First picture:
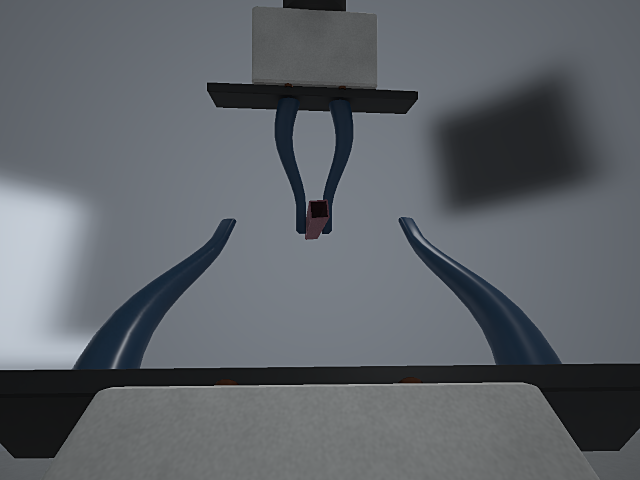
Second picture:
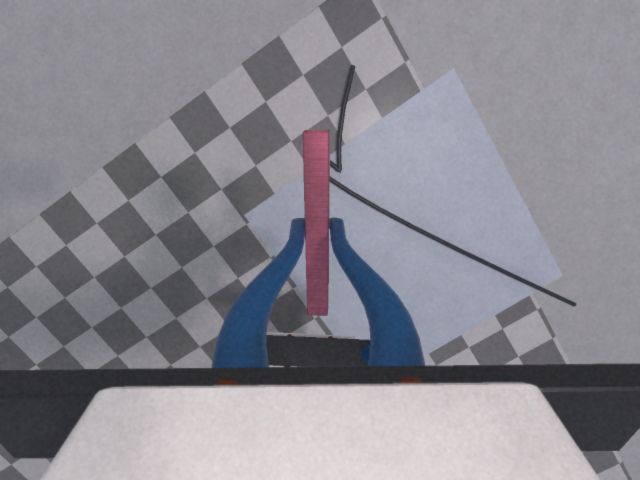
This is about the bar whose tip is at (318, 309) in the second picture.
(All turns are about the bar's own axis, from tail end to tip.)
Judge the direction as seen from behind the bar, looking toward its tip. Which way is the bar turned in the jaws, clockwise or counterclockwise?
clockwise
